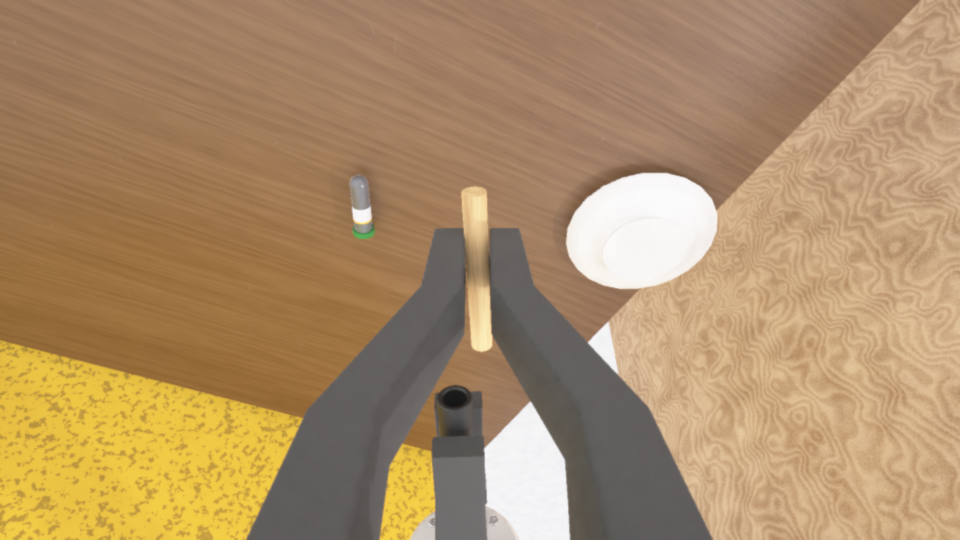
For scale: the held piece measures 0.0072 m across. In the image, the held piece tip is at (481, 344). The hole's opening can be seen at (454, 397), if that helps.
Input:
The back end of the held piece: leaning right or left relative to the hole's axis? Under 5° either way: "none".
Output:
none
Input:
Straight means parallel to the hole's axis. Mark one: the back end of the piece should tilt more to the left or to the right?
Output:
right
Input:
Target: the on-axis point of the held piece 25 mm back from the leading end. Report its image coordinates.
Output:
(478, 285)
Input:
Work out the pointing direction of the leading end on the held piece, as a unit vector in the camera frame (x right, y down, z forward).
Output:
[0.04, 0.84, 0.55]
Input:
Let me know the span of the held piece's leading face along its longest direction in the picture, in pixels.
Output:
20
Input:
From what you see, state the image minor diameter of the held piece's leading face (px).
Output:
14
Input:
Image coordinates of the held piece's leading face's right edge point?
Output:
(492, 343)
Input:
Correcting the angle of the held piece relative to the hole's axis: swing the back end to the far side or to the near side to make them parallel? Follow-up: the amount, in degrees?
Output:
1.9° to the far side
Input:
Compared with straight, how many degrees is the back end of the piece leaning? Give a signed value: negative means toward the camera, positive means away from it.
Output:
-1.9°
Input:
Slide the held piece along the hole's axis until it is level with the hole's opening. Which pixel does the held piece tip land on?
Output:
(482, 395)
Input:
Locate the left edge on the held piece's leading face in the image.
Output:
(471, 344)
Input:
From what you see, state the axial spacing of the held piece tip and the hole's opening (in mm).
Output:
24.8
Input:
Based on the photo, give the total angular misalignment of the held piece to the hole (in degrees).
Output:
2.9
